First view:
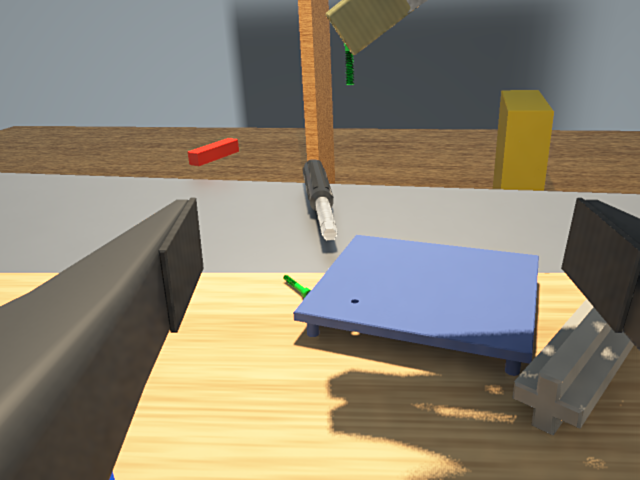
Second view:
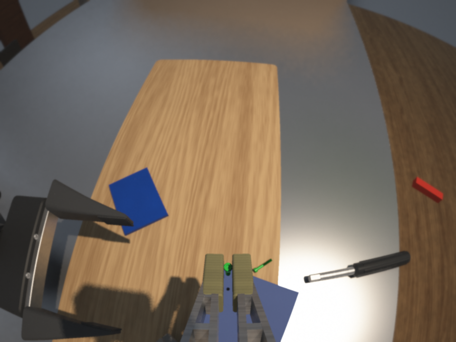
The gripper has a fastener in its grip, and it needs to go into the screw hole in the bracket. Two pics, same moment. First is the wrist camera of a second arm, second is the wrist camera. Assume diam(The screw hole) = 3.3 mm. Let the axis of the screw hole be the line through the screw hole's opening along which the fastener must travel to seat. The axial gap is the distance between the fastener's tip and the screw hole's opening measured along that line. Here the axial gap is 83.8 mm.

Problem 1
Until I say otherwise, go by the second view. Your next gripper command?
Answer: It's lined up and straight, so slide it straight in.
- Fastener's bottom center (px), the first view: (350, 84)
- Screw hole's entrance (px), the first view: (354, 301)
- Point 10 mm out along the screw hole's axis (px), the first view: (354, 279)
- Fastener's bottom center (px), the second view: (228, 273)
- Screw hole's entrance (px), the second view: (228, 289)
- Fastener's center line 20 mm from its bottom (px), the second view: (227, 267)
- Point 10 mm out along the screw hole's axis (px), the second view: (228, 287)
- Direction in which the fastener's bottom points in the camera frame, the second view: [0.00, 0.55, 0.84]
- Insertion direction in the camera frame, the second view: [0.00, 0.55, 0.84]
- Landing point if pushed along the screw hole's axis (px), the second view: (228, 289)
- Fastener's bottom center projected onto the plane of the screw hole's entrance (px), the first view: (355, 301)
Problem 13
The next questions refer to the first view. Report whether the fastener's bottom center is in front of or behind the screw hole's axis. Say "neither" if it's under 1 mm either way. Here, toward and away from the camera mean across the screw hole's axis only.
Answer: neither
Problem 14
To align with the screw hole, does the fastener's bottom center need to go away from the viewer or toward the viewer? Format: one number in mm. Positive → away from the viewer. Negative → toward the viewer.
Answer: 0.0
